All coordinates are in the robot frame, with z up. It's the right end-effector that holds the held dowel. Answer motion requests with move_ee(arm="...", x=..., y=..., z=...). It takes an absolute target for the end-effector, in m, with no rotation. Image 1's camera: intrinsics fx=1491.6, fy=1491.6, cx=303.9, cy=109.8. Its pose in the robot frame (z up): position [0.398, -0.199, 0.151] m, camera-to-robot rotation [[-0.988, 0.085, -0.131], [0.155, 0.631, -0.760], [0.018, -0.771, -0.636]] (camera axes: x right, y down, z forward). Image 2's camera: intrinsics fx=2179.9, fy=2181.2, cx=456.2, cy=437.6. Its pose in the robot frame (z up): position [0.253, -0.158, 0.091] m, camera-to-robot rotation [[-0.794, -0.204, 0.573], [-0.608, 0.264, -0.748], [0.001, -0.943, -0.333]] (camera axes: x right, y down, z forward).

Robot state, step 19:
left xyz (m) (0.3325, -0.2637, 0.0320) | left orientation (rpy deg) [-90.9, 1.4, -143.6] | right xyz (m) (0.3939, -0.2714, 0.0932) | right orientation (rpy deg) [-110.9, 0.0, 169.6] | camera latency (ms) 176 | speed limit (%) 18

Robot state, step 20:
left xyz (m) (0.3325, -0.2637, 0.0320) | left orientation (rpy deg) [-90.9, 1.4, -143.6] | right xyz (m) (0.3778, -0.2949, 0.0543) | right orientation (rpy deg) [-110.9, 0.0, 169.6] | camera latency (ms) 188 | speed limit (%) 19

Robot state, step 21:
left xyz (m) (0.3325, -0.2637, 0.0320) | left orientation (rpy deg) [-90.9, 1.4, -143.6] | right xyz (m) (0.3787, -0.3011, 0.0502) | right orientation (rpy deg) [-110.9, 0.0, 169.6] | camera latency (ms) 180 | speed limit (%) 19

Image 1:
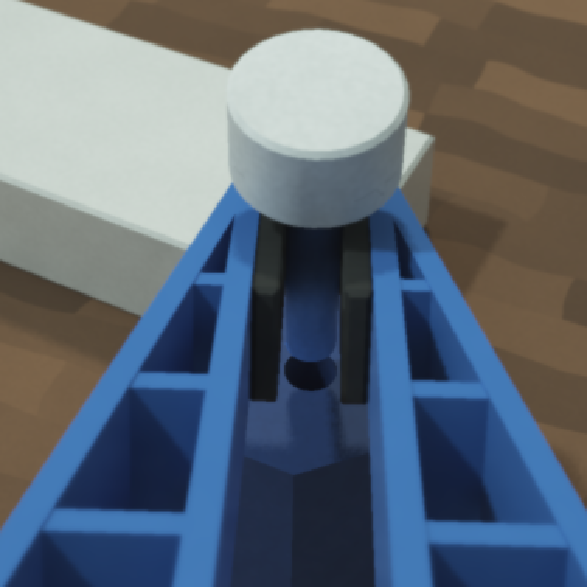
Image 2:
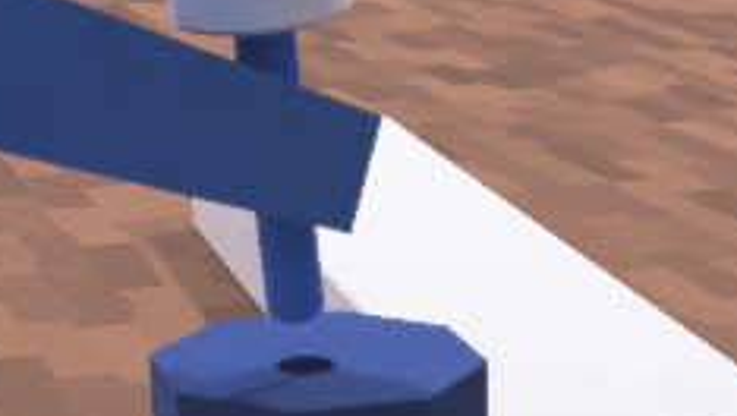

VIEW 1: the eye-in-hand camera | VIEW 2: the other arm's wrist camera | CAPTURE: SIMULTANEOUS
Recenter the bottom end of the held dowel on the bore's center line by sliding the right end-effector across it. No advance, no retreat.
move_ee(arm="right", x=0.3785, y=-0.3018, z=0.0502)

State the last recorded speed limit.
19%

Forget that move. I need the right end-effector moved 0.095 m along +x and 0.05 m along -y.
move_ee(arm="right", x=0.4737, y=-0.3511, z=0.0502)
